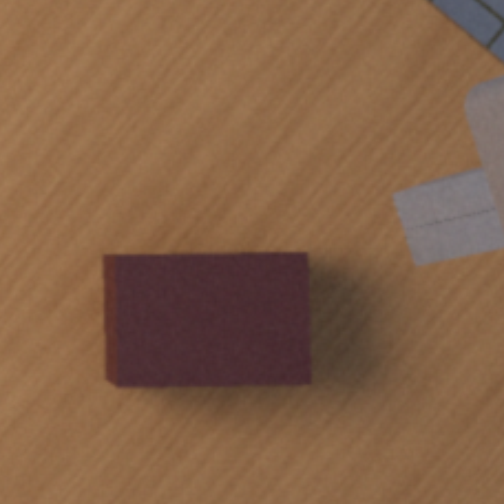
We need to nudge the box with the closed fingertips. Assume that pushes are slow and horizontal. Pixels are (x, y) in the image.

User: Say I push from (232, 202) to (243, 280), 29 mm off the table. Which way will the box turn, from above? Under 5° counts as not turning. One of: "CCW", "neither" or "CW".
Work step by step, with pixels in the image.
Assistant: In the image, it goes mostly down.
The center of mass is at (203, 317). Projected to the push's height, it's at (207, 318).
The push's line passes right of the center of mass.
Pushing down, right of the center of mass, turns it clockwise.
Answer: CW
